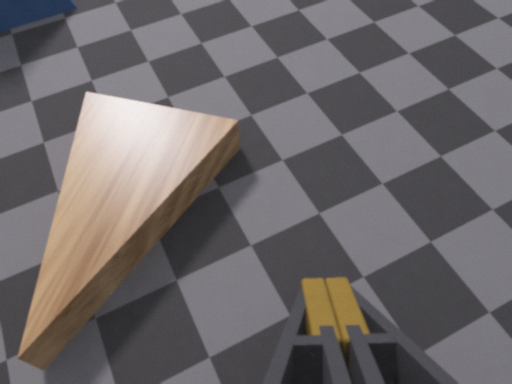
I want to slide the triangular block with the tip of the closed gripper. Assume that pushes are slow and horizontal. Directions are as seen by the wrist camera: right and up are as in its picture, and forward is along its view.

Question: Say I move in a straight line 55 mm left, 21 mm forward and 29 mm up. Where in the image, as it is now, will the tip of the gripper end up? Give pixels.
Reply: (142, 190)

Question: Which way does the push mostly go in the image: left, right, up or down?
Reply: left

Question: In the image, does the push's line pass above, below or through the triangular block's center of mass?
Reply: Through it

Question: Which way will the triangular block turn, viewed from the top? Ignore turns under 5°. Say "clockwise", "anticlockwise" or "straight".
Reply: straight
